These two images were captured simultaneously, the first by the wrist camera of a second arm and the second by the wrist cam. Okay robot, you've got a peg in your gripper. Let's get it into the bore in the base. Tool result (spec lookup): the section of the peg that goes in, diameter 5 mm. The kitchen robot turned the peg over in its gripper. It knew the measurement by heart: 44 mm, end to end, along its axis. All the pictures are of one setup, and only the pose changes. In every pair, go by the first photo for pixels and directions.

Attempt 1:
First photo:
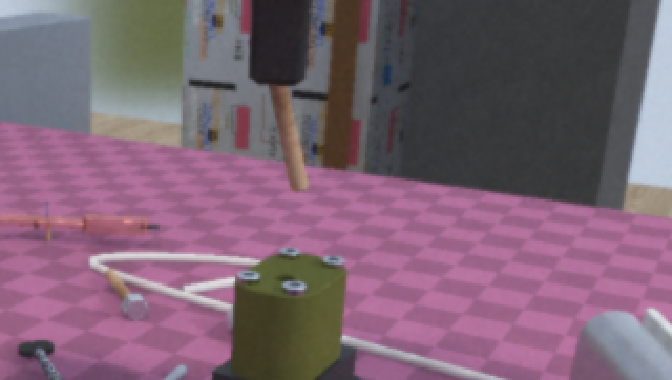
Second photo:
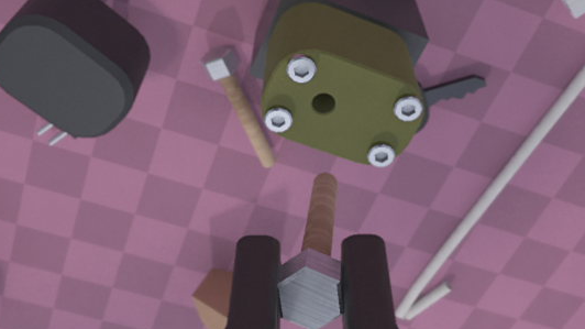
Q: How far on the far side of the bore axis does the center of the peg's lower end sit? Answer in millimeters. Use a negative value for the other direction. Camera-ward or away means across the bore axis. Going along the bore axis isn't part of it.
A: -0.2

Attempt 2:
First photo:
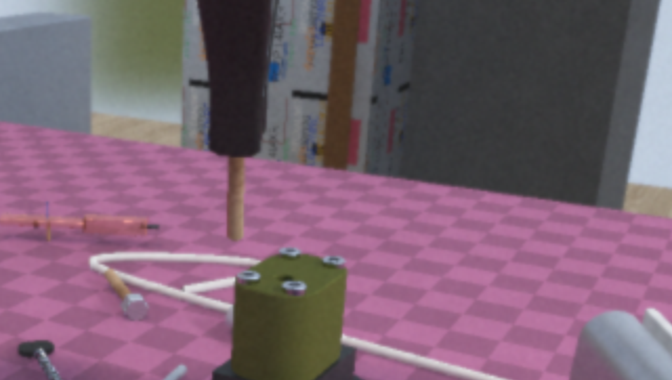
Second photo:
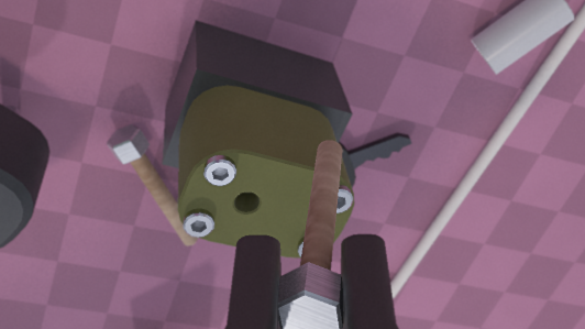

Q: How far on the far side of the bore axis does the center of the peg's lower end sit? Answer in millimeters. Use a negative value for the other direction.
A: 17.9

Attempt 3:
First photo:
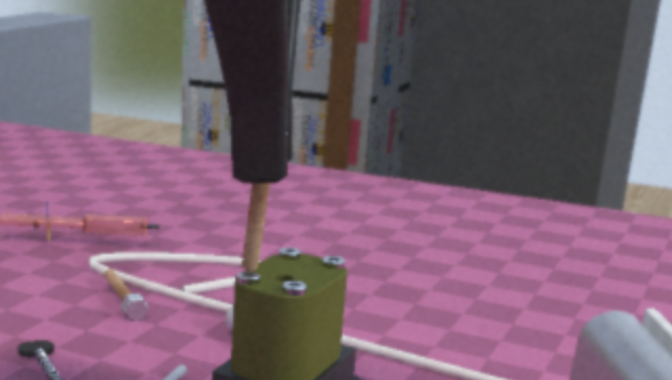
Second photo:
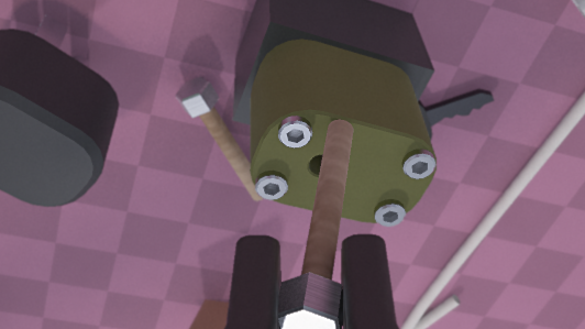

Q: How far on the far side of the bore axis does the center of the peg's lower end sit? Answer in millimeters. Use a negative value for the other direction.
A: 4.4
